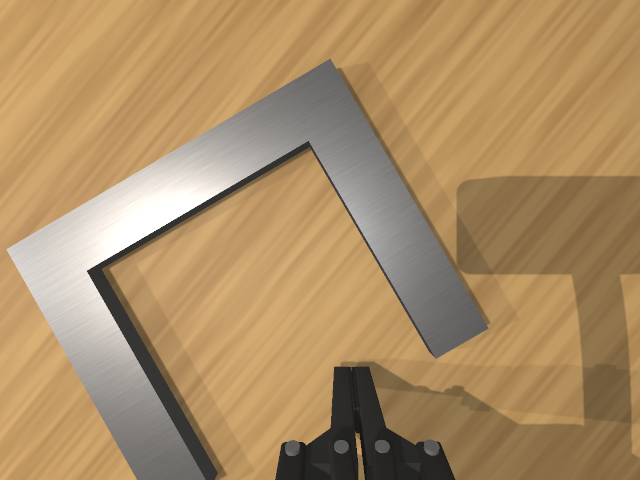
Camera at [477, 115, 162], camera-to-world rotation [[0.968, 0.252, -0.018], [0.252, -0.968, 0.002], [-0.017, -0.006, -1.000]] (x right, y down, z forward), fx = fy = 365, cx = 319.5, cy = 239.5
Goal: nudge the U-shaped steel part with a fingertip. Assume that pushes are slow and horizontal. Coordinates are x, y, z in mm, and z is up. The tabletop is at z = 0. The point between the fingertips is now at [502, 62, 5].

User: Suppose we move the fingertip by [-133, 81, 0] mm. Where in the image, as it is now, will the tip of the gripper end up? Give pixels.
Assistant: [102, 119]

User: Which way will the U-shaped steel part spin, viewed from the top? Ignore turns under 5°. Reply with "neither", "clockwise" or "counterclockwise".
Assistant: neither
